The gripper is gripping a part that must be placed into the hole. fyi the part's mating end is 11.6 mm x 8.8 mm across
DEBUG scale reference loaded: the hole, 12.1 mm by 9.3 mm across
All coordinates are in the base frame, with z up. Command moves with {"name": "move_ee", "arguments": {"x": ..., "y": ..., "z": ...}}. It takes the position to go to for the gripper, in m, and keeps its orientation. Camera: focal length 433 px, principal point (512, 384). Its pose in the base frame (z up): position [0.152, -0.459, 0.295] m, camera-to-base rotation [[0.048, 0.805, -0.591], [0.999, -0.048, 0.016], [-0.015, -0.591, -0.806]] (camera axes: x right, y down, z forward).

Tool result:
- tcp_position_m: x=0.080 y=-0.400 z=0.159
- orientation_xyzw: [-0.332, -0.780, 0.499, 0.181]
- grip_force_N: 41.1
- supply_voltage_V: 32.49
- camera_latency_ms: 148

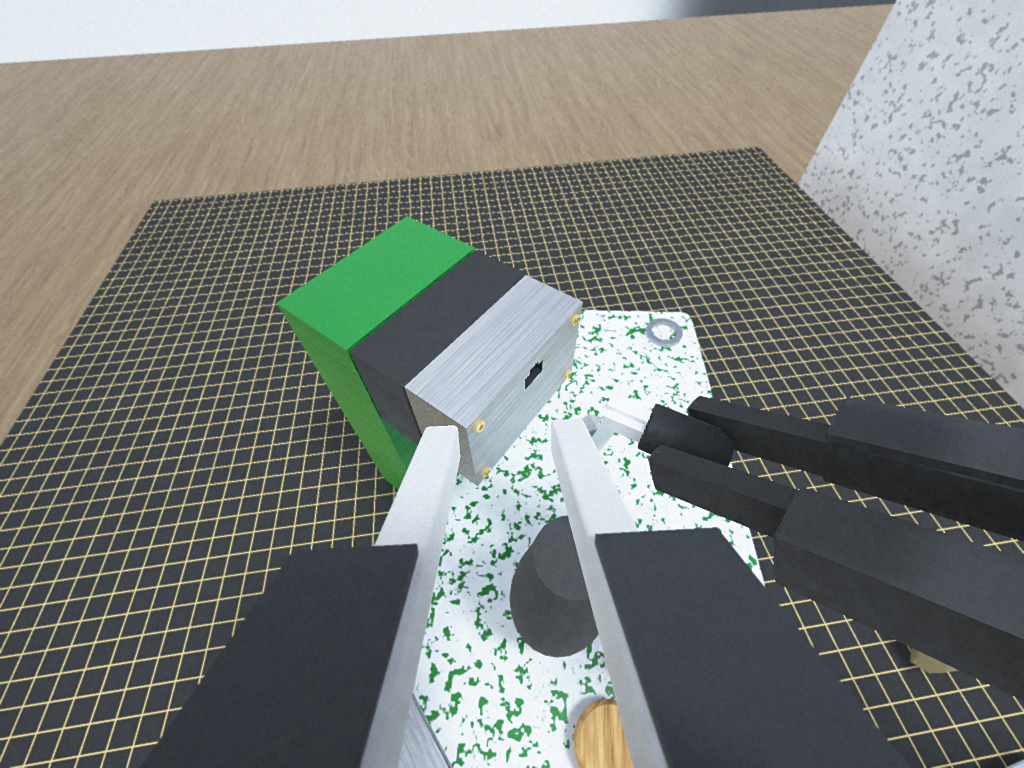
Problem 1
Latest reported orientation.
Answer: [-0.332, -0.780, 0.499, 0.181]
